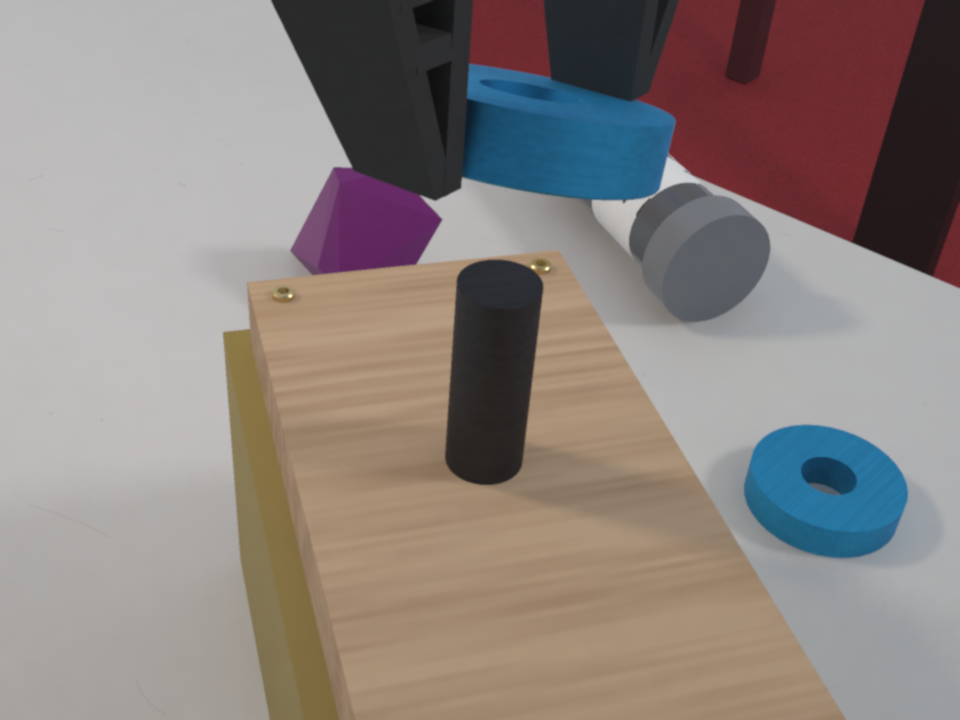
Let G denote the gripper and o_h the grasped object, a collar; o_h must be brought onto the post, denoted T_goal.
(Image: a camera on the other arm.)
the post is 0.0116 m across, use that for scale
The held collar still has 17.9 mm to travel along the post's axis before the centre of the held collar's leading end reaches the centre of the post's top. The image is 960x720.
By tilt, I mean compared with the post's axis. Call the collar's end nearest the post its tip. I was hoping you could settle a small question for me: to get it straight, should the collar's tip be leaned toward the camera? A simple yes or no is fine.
No
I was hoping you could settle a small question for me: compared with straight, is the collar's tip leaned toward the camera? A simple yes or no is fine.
Yes
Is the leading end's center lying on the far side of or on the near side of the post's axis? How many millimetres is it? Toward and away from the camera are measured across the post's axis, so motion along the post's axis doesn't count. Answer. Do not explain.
0.9 mm to the far side
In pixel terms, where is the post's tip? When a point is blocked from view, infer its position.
[500, 283]
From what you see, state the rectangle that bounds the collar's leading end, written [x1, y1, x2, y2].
[375, 125, 658, 201]
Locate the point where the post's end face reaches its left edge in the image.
[456, 279]
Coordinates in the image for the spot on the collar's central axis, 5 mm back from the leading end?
[525, 120]
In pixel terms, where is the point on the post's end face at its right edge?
[543, 287]
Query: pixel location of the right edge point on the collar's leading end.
[658, 187]
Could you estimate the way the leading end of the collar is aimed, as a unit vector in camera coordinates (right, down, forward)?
[-0.18, 0.92, 0.34]
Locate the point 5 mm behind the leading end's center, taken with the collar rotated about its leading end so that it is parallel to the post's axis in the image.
[520, 123]
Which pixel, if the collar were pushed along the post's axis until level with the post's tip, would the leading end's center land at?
[505, 280]
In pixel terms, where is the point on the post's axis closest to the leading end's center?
[511, 163]
